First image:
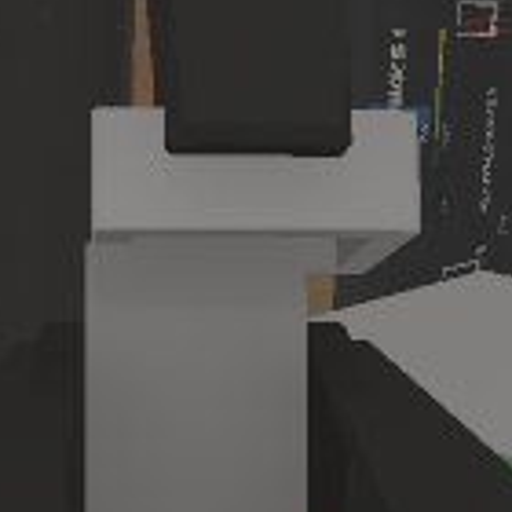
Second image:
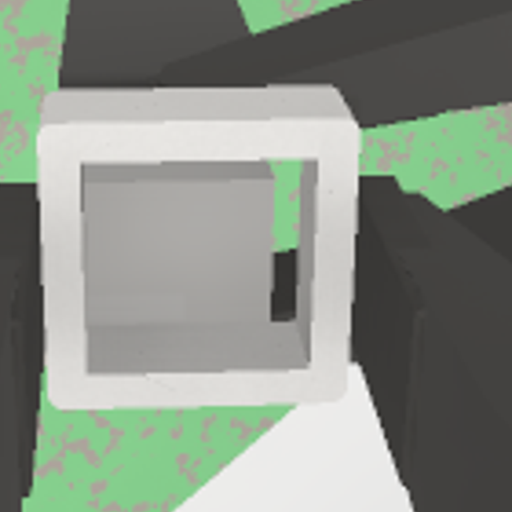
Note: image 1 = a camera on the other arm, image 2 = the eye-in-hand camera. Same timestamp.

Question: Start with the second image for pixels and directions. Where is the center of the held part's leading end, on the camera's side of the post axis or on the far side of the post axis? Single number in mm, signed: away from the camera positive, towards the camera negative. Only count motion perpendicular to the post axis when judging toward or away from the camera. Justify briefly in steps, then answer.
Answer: The second image: leading end at [192, 226], post at [174, 273]
The first image: leading end at [243, 254], post at [190, 258]
Let g be the gap along the axis, d the offset away from the second image's camera, and s the offset to the right in the second image
s ≈ 2.8 mm
In the second image it looks -5.1 mm out along the axis: 0.41 g + 0.91 d - 0.02 s = -5.1
In the first image it looks 0.4 mm out along the axis: 0.99 g + 0.02 d + 0.14 s = 0.4
Solving: g = 0.1 mm, d = -5.6 mm
Answer: -5.6
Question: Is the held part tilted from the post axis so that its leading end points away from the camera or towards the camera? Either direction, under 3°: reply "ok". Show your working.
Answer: If it were straight, the held part would be seen about 22° from end-on
It's seen about 22° from end-on
Its rear end leans 22 - 22 = 0°
Answer: ok
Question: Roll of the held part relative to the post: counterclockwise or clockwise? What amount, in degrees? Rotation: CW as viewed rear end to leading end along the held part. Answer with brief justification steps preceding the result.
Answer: Across its leading end, its midline runs from [47, 229] to [336, 223]
Matched to the post, that would run from [47, 229] to [336, 223]
So it's rolled about 0°
Answer: 0°
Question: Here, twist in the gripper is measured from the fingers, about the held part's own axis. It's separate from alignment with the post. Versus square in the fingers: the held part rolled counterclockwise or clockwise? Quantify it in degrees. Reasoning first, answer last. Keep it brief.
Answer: Across its leading end, its midline runs from [47, 229] to [336, 223]
Square in the fingers, that would run from [47, 229] to [336, 223]
So it's rolled about 0°
Answer: 0°
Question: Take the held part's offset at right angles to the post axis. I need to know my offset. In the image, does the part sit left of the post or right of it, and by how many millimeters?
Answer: Right of it, 2.8 mm
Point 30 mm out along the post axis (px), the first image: [187, 6]
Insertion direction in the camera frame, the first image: [0.00, 1.00, -0.10]
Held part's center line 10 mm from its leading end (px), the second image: [197, 261]
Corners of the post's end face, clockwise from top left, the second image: [74, 183], [274, 179], [269, 357], [79, 361]
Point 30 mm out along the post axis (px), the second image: [188, 397]
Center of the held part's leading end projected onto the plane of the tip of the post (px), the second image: [192, 226]
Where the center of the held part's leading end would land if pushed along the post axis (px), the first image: [243, 255]
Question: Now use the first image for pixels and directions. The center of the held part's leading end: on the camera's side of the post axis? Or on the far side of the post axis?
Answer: Camera's side
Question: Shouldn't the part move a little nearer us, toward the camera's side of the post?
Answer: No
